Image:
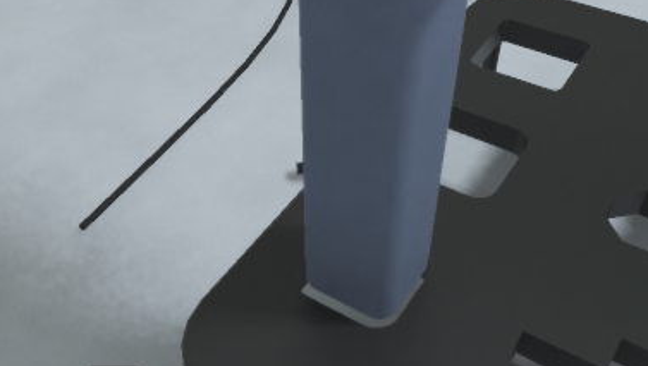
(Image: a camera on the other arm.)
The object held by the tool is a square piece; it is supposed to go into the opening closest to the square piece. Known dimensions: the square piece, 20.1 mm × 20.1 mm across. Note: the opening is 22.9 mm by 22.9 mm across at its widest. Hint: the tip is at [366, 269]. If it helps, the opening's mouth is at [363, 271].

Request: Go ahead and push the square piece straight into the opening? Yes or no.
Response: Yes. It's lined up and straight, so slide it straight in.
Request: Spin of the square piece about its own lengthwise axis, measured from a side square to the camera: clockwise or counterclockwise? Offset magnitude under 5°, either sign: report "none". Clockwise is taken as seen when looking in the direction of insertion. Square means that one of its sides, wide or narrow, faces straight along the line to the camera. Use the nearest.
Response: clockwise
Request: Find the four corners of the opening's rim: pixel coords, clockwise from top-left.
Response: [344, 216], [438, 258], [385, 336], [286, 285]
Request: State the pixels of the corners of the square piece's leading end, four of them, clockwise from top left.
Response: [349, 219], [433, 257], [386, 325], [298, 281]
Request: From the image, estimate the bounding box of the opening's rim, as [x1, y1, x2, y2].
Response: [286, 216, 438, 336]
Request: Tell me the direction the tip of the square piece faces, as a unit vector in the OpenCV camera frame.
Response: [0.05, 0.69, 0.72]
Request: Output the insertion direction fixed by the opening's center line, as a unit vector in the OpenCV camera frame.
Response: [0.05, 0.70, 0.72]
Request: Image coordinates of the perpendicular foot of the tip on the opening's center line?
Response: [363, 266]
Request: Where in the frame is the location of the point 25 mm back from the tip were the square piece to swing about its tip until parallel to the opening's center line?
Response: [372, 182]
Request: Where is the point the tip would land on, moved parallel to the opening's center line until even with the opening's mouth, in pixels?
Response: [366, 274]
